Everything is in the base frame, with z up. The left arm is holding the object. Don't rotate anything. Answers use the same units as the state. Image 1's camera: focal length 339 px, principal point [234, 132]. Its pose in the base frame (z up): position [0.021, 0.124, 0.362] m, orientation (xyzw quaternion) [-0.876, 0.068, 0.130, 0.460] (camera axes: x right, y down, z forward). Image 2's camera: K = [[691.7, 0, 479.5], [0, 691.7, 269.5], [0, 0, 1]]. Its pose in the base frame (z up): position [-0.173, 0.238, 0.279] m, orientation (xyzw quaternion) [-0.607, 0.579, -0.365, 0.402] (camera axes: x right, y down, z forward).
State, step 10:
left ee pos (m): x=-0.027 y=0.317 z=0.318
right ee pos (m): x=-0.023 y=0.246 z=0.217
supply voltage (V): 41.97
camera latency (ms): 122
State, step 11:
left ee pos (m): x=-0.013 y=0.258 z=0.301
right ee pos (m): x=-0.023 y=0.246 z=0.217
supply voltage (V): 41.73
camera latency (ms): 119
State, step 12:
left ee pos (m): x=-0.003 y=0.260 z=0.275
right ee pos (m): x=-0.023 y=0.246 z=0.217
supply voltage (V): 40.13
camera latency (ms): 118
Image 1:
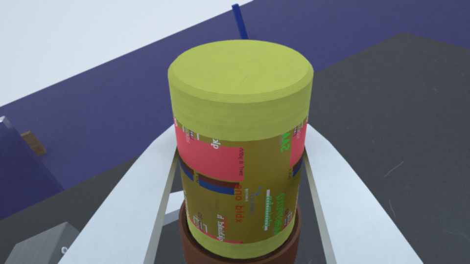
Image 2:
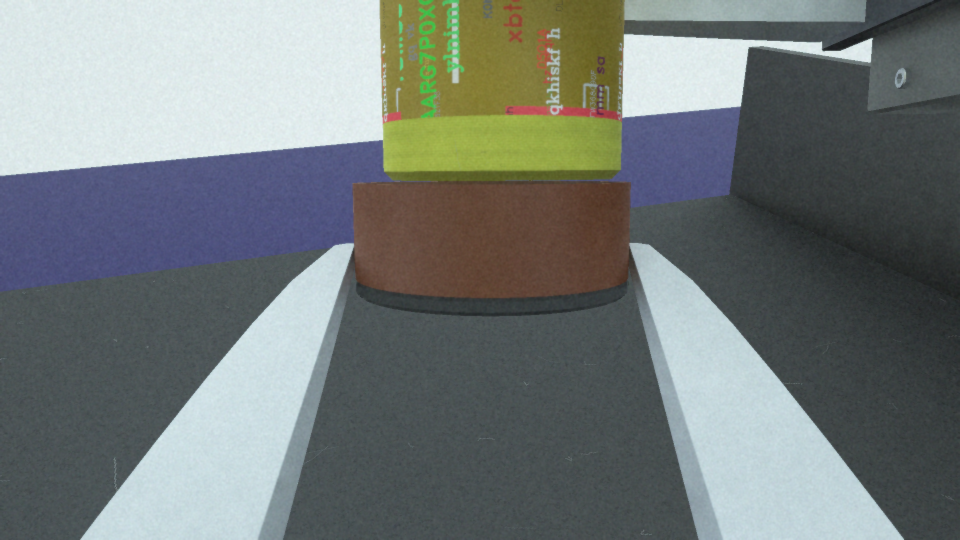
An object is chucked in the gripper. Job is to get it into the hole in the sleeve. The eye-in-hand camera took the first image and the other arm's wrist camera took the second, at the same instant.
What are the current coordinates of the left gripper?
x=-0.003 y=0.260 z=0.275
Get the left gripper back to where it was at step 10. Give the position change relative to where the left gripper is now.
x=-0.024 y=0.057 z=0.043
